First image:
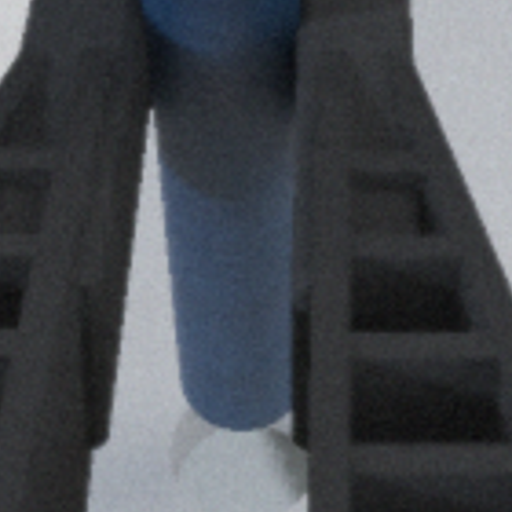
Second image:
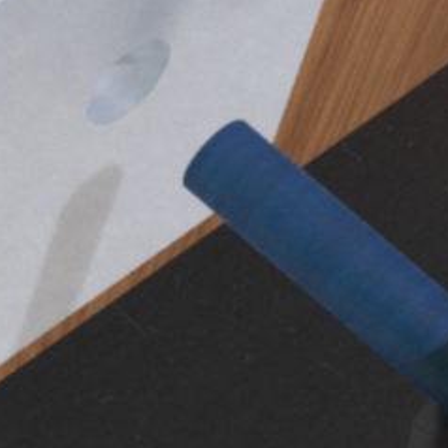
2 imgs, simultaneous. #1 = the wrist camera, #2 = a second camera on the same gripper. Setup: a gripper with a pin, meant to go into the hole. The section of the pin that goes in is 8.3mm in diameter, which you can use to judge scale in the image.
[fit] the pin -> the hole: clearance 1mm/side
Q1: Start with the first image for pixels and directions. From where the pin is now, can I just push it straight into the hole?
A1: Yes. It's lined up and straight, so slide it straight in.
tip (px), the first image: (243, 372)
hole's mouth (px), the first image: (245, 451)
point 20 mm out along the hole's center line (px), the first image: (237, 311)
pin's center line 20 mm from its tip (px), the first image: (233, 210)
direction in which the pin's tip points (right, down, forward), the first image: [0.00, 0.66, 0.75]
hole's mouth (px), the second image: (129, 82)
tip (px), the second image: (214, 153)
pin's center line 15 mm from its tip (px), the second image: (335, 256)
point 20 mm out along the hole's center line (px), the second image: (287, 220)
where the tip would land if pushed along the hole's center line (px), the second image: (133, 82)
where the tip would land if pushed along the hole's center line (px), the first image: (247, 442)
